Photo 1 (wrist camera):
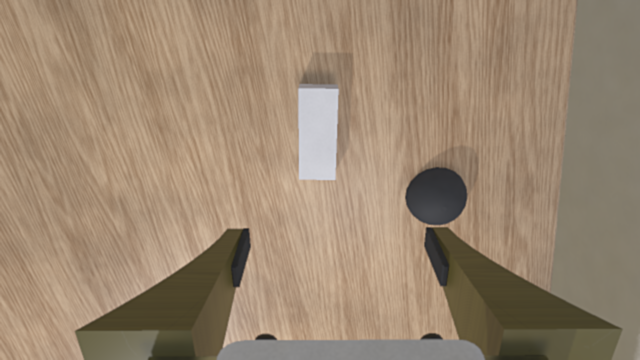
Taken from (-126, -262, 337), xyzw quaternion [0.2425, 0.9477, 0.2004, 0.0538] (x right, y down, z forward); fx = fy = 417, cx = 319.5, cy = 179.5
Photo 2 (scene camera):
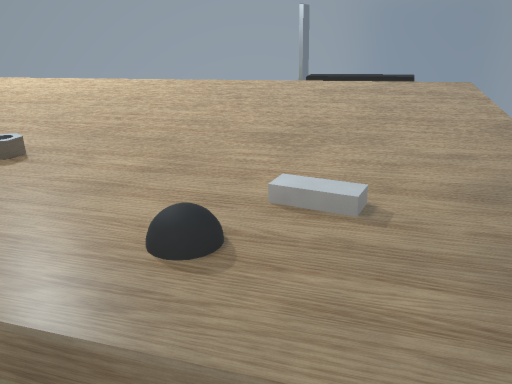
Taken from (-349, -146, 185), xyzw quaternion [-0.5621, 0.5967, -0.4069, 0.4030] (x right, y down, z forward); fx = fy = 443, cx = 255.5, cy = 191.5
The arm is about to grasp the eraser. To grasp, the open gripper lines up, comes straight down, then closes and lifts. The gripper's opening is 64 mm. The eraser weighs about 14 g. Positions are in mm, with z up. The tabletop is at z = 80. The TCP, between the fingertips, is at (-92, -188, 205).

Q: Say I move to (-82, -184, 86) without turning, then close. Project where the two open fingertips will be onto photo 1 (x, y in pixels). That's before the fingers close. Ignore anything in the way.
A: (269, 148) and (370, 148)

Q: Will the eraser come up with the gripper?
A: Yes.

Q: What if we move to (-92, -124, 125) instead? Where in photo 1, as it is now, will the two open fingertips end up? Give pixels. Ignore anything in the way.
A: (329, 247) and (436, 246)

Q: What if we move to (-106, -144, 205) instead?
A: (339, 306) and (499, 306)
